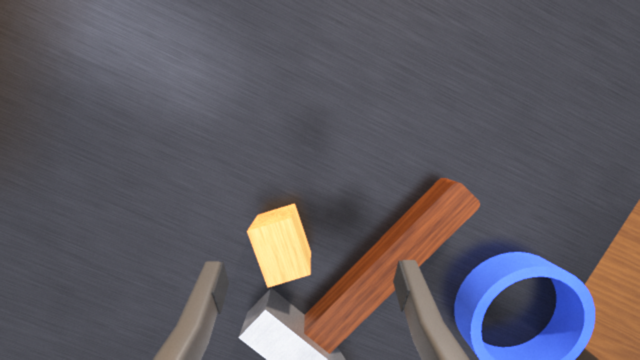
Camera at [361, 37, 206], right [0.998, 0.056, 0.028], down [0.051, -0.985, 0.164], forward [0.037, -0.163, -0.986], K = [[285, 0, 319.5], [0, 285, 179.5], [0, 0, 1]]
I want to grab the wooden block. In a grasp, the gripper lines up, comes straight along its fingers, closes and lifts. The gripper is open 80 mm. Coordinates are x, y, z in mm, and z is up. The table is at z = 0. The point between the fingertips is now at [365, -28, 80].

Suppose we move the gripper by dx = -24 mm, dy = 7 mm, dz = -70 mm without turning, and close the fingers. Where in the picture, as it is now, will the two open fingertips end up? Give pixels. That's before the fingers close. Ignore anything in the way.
[220, 214] and [334, 213]

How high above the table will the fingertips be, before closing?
10 mm

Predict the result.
It's held firmly, and lifts cleanly.
